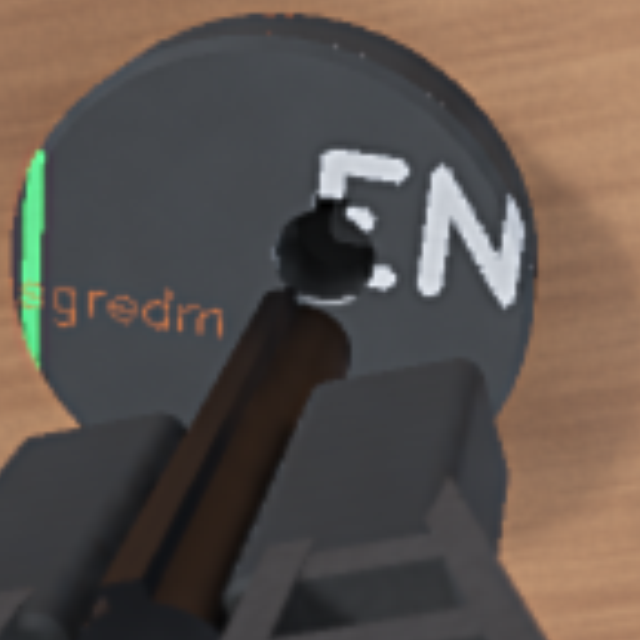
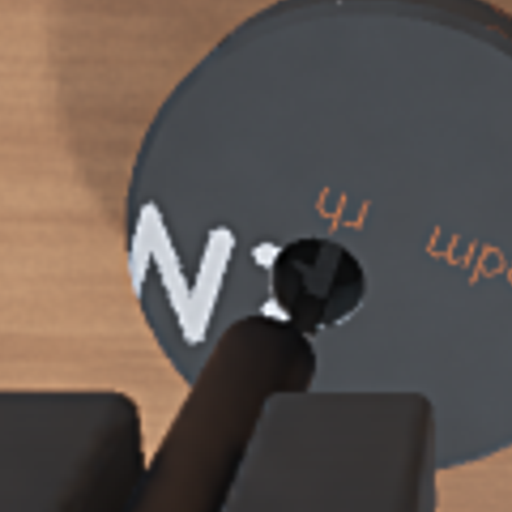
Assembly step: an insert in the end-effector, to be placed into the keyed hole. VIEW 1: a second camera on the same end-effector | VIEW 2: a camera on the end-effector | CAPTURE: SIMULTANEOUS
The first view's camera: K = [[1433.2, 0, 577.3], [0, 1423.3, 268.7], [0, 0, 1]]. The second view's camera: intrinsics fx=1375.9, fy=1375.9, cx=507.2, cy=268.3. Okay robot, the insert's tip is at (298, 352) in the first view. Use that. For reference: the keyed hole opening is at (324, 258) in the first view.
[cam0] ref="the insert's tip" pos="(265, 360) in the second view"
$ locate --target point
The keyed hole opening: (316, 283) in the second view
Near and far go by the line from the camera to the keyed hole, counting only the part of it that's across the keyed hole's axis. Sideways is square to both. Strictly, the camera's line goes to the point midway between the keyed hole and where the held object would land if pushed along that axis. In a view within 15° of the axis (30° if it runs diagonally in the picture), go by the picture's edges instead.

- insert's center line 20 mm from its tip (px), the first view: (240, 482)
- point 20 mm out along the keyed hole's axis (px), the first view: (275, 355)
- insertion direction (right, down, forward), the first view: [0.01, -0.35, 0.94]
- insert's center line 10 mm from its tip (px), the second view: (234, 425)
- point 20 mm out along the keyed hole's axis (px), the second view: (273, 385)
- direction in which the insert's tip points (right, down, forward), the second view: [0.05, -0.39, 0.92]
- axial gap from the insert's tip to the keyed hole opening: 17.8 mm
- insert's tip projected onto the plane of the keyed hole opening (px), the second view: (304, 272)
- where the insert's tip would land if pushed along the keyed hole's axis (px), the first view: (339, 266)

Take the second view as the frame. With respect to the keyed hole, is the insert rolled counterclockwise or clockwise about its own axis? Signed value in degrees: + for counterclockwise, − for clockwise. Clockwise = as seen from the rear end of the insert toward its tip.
21

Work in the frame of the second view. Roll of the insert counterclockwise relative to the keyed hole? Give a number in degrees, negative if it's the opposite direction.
21

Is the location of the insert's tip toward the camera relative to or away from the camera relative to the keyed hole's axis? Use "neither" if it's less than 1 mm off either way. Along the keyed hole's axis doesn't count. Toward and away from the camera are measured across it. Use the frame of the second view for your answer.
neither

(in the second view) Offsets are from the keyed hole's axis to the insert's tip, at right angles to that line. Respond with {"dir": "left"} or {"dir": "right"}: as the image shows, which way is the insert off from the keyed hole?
{"dir": "left"}

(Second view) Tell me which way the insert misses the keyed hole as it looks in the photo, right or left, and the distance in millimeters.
Left, 1.3 millimeters

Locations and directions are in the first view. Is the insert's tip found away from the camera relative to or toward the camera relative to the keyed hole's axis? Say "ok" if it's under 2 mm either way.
ok
